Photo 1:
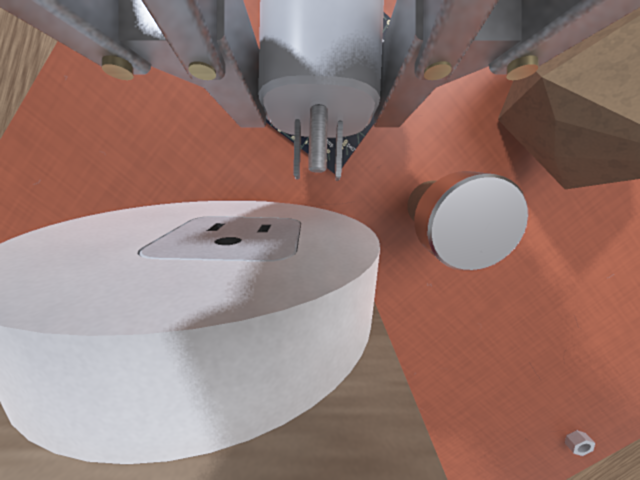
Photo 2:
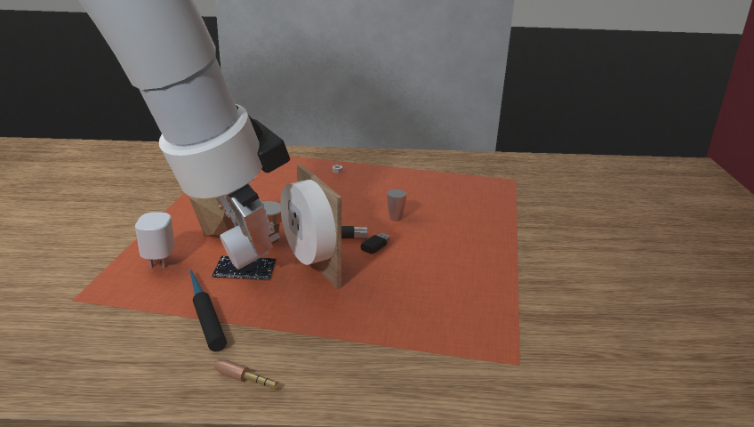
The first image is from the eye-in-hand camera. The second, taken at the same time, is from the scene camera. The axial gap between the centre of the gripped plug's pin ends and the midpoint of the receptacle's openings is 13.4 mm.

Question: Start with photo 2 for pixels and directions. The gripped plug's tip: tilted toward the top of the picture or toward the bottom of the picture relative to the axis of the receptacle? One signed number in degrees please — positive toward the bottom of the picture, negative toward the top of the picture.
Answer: -13
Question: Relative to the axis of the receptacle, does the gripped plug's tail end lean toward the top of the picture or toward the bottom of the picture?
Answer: Down
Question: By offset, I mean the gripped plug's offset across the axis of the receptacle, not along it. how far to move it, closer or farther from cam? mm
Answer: closer, 25.2 mm
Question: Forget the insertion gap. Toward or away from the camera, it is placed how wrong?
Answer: Too far away from the camera
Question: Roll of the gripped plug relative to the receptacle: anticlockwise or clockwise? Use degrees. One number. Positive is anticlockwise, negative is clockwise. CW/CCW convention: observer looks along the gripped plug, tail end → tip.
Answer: -2
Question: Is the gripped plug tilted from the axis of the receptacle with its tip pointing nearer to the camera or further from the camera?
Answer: Nearer
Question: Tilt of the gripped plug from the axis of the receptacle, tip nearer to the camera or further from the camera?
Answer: Nearer
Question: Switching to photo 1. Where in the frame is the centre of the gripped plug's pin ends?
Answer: (317, 175)
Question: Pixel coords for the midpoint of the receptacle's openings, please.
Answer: (235, 233)
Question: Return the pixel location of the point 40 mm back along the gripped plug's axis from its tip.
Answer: (321, 32)
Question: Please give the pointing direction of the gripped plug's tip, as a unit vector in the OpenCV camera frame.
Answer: [-0.03, 1.00, 0.05]
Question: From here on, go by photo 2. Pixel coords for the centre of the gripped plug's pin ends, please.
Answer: (275, 228)
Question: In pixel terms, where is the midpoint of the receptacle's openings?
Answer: (295, 220)
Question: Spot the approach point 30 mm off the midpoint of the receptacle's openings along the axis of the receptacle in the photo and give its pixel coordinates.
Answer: (267, 227)
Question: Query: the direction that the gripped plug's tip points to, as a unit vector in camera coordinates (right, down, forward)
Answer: [0.83, -0.45, 0.33]
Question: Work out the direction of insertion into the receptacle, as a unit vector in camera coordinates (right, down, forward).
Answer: [0.85, -0.22, 0.48]
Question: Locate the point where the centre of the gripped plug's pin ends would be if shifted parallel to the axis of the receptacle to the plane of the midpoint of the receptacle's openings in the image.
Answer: (287, 225)
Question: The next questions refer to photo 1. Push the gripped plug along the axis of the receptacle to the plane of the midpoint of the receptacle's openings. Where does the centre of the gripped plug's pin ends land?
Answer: (315, 220)
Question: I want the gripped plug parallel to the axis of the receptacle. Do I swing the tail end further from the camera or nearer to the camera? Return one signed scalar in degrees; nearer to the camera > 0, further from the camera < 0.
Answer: 16
